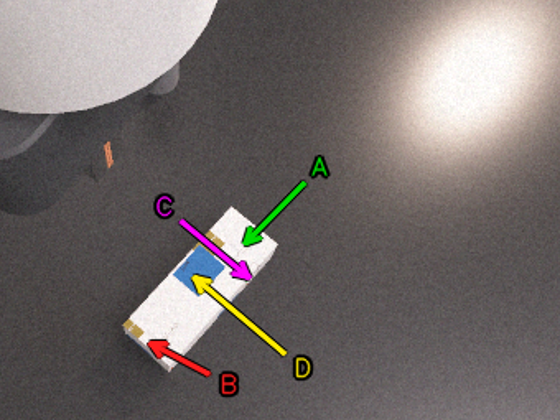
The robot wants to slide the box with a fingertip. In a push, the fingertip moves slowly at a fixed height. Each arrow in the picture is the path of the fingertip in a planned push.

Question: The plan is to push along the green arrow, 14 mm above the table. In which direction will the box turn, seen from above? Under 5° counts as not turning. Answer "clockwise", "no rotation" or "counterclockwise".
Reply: no rotation
